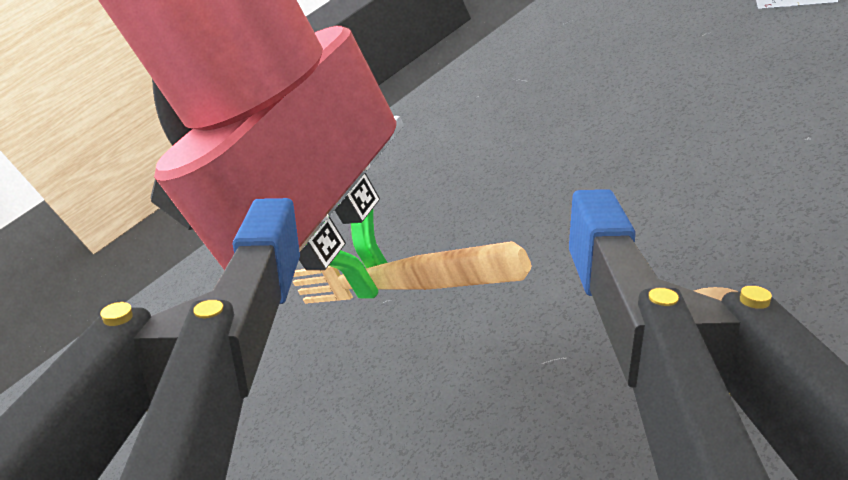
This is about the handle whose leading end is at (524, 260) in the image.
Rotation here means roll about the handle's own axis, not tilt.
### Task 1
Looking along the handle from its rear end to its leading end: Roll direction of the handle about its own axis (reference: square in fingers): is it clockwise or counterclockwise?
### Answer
counterclockwise
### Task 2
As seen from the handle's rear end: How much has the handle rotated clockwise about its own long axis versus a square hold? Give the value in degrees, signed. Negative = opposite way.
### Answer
-11
